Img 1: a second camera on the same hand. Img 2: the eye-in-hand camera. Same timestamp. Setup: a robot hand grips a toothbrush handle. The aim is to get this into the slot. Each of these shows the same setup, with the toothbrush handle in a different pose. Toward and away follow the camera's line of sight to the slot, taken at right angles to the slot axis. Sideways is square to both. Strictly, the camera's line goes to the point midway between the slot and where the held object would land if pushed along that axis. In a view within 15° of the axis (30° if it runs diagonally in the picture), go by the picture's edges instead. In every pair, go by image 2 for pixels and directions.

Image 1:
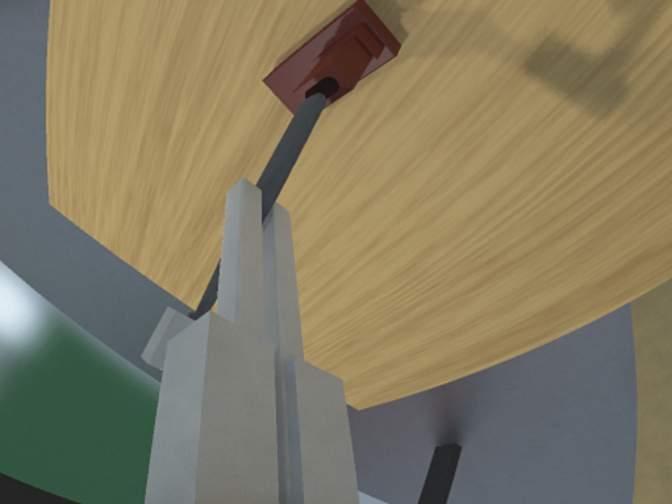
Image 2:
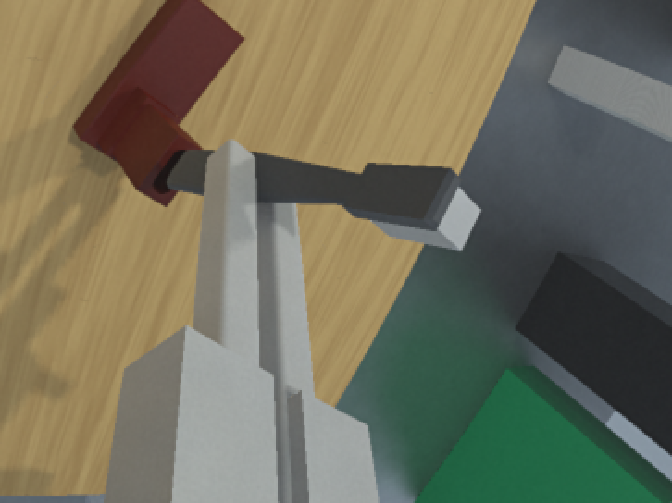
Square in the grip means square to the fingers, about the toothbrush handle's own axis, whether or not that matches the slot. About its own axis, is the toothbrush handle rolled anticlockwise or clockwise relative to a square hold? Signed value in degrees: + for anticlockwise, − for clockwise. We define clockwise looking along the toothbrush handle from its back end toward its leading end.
0.0
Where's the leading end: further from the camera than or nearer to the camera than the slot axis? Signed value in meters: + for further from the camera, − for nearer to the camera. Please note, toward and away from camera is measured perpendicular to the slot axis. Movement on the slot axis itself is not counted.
-0.0010
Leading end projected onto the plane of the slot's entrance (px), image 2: (175, 166)
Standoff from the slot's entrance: 0.0028 m

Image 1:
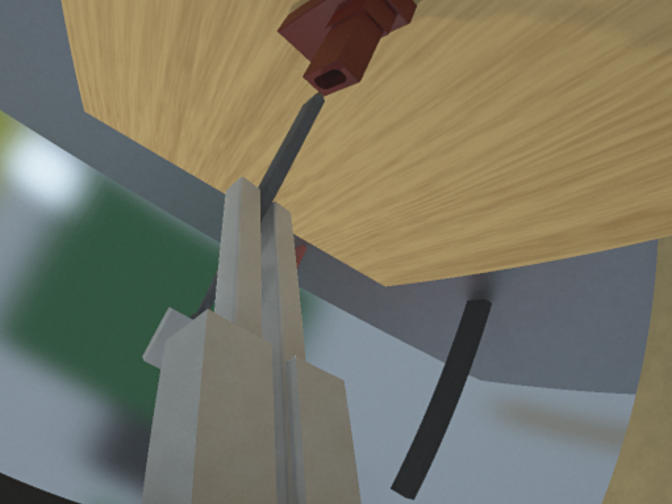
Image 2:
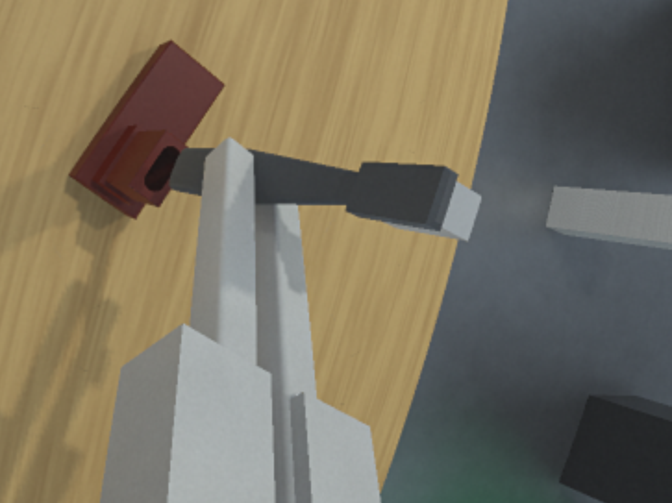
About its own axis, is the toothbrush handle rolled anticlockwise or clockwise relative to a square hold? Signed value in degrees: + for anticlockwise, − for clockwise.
12.2
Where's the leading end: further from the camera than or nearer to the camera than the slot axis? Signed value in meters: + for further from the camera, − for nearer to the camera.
0.0016
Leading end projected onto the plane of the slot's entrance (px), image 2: (166, 167)
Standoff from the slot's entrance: 0.0120 m

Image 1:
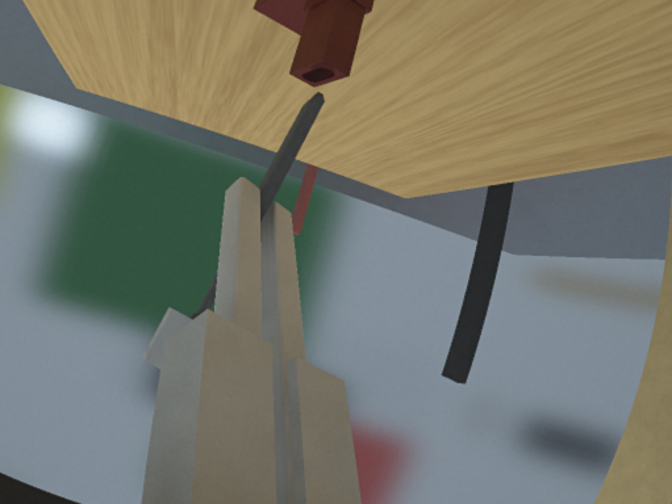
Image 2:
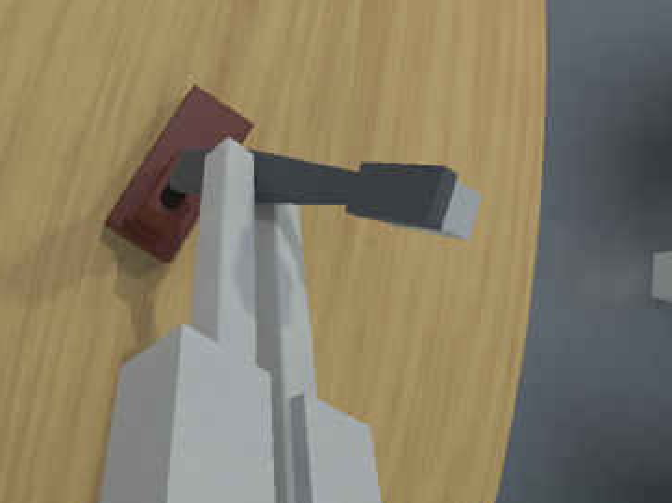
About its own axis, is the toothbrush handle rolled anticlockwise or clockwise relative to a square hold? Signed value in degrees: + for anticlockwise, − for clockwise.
13.0
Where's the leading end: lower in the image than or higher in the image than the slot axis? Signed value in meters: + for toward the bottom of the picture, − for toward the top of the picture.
-0.0049
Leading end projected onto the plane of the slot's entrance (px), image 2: (173, 173)
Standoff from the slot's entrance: 0.0085 m

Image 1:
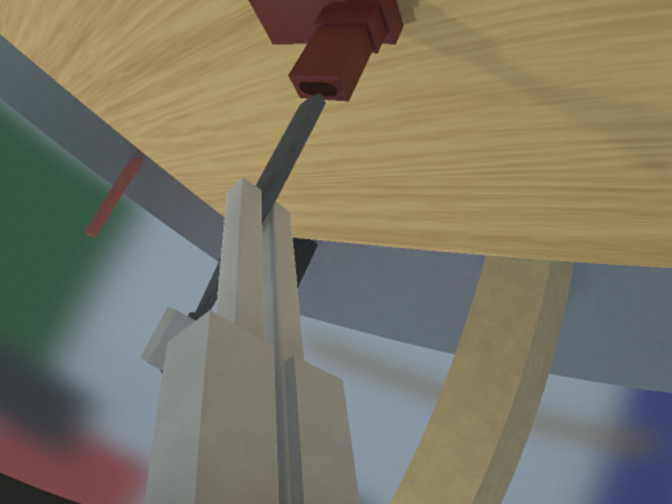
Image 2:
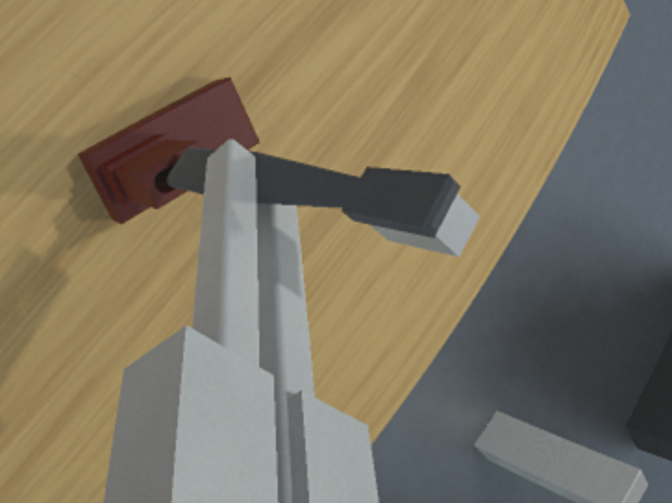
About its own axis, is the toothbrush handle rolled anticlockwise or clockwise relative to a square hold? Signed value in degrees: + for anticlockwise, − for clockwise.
0.0
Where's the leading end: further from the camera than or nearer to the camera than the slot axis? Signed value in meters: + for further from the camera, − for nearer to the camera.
-0.0010
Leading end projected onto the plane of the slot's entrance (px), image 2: (176, 166)
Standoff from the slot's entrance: 0.0031 m

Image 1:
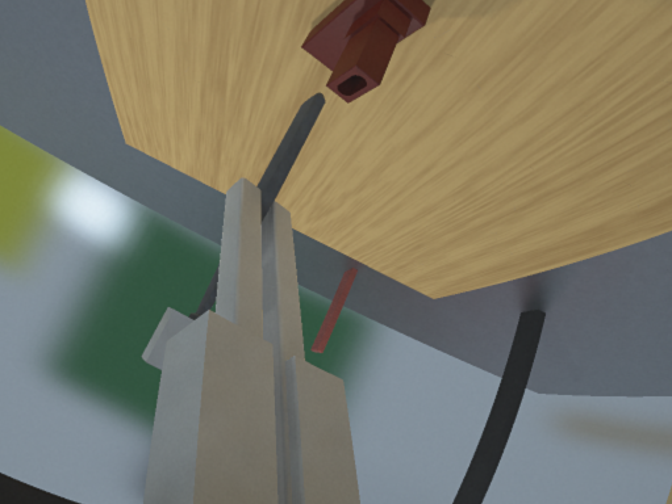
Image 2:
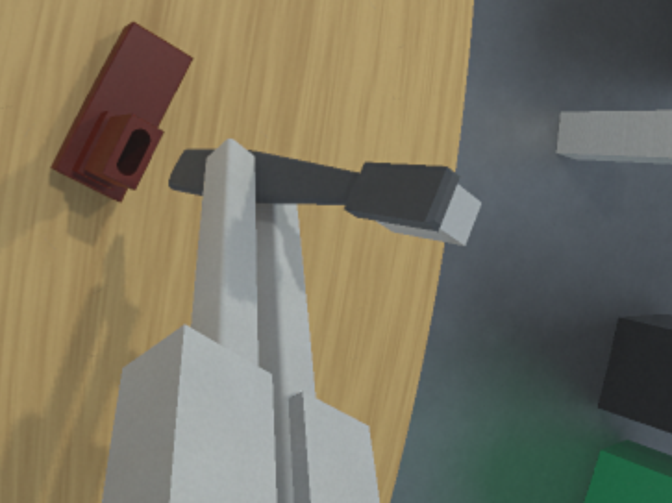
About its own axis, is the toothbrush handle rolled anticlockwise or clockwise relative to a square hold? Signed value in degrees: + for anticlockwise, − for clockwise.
6.7
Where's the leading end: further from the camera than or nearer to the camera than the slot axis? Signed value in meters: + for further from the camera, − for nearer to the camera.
0.0120
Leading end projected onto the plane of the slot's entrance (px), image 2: (162, 166)
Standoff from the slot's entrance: 0.0184 m
